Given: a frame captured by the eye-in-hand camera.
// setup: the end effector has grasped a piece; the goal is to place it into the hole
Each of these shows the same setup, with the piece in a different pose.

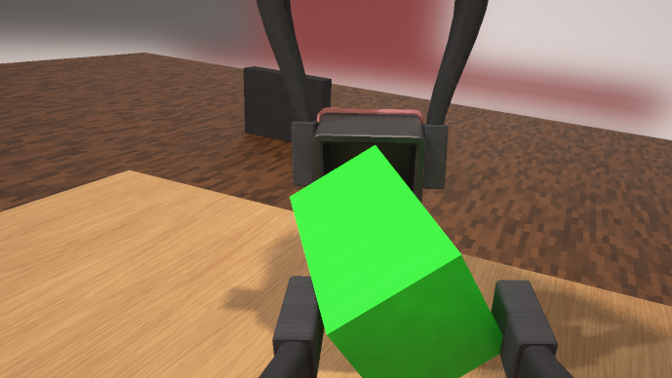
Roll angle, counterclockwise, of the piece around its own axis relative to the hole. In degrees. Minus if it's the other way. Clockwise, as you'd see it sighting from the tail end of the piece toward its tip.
+28.8
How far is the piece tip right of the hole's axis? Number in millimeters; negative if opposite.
-4.0
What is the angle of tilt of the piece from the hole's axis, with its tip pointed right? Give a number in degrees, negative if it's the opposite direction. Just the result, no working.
-14.9
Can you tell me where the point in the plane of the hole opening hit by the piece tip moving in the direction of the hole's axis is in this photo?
[357, 188]

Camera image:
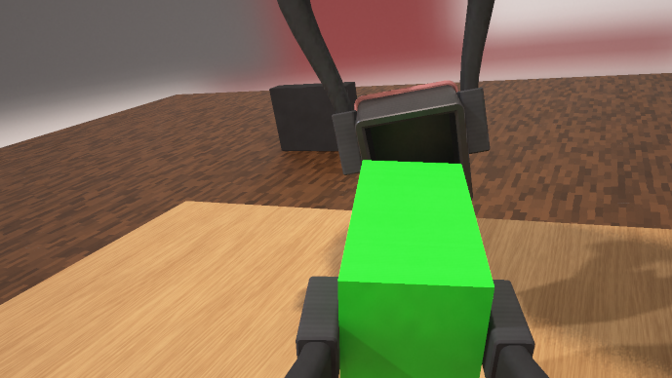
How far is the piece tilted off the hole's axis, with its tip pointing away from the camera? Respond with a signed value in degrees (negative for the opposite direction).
+0.6
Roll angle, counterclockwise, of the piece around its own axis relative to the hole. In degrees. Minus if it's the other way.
-11.7
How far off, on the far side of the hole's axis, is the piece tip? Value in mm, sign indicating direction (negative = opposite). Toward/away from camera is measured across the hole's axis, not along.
+5.6
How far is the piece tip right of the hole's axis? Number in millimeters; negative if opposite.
-4.5
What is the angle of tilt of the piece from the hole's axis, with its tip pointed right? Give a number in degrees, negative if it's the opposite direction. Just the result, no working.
+2.3
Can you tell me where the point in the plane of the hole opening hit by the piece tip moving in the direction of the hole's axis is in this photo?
[406, 179]

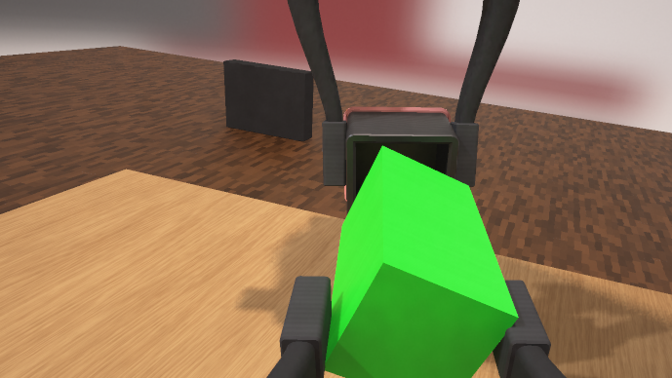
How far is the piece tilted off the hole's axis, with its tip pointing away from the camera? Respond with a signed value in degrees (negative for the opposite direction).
+0.8
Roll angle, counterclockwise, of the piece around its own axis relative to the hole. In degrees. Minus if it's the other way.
-24.4
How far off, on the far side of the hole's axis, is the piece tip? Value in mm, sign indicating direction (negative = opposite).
+0.1
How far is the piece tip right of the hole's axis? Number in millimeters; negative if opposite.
0.0
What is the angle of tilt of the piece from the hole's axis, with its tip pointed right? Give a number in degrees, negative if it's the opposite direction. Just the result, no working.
+2.2
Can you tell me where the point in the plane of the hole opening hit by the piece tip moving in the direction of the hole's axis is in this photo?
[400, 187]

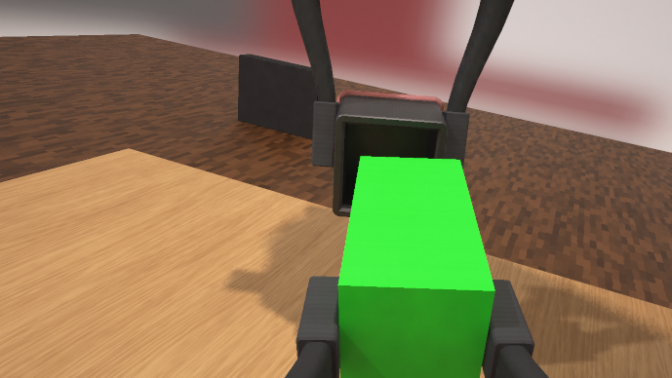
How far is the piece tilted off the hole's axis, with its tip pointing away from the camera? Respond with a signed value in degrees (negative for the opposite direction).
-1.4
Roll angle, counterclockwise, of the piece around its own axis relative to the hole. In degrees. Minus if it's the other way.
+3.0
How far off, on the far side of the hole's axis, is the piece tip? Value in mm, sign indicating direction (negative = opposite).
+4.0
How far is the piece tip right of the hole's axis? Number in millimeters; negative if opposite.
+6.2
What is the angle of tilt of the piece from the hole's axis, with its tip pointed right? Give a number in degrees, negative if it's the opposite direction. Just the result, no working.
+1.9
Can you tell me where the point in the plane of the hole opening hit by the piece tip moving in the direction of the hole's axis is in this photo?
[405, 180]

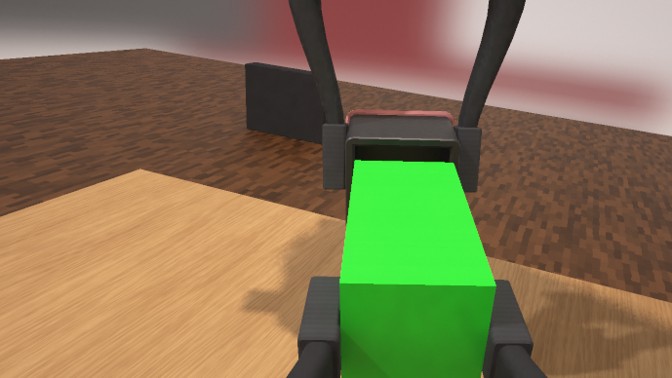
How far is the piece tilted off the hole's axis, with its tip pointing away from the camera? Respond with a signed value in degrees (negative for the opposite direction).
0.0
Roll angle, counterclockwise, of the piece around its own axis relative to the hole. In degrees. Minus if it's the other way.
0.0
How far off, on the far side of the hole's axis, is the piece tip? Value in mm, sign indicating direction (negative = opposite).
0.0
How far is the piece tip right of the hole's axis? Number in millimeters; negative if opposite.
0.0
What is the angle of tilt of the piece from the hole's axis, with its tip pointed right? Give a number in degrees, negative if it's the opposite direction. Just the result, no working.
0.0
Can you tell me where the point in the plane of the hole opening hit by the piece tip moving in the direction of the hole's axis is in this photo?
[400, 192]

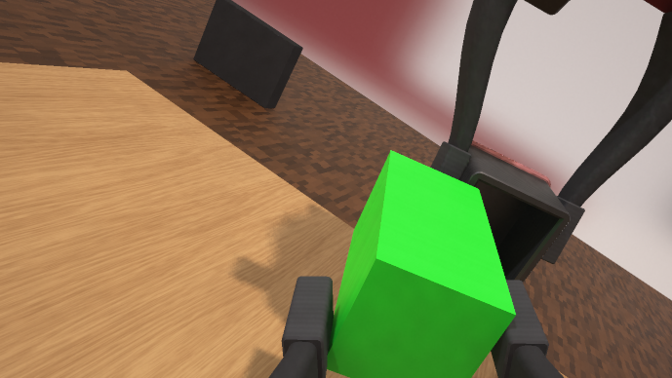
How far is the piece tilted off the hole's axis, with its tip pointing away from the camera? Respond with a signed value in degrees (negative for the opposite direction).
+2.7
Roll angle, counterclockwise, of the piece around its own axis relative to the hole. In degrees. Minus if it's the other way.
+2.3
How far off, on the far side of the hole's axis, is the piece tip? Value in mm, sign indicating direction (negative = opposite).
-20.5
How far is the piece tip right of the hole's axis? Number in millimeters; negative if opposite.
-24.3
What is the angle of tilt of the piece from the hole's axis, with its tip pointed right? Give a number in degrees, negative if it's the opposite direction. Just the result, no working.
+2.7
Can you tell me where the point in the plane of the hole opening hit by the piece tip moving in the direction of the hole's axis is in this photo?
[414, 208]

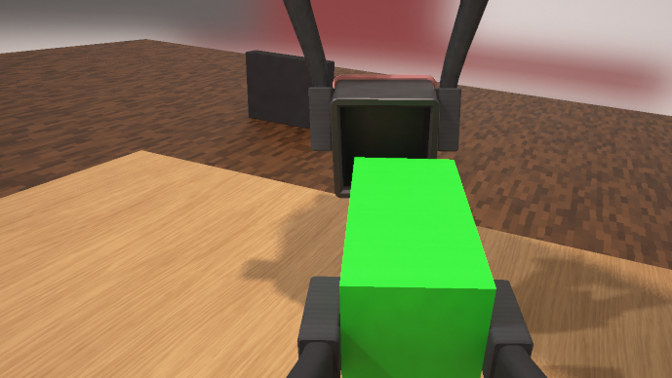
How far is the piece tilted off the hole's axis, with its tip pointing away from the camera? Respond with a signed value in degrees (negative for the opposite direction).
0.0
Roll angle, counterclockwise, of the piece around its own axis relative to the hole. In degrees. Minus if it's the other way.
-1.2
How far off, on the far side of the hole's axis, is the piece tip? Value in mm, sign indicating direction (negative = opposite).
+8.2
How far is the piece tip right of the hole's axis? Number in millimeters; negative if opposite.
+5.2
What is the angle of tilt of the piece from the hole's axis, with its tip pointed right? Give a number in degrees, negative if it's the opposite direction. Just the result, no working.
0.0
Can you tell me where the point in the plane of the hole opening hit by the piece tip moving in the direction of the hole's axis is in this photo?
[399, 170]

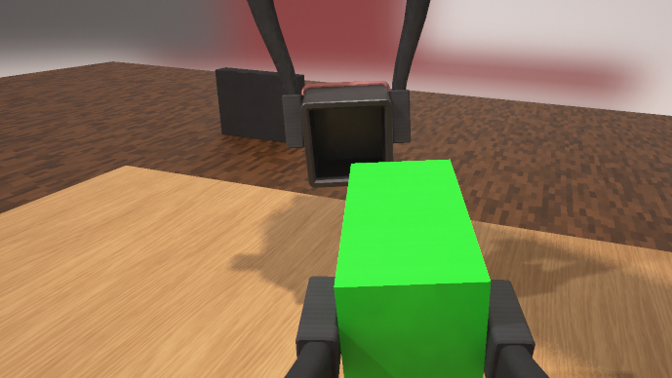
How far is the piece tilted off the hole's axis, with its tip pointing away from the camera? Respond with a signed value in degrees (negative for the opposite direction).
+0.6
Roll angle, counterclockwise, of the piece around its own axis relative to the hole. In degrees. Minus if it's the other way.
+0.9
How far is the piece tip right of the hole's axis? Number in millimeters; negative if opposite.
+17.4
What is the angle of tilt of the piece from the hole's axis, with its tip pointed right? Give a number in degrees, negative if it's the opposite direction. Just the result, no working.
+3.6
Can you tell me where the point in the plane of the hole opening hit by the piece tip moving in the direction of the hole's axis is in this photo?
[387, 143]
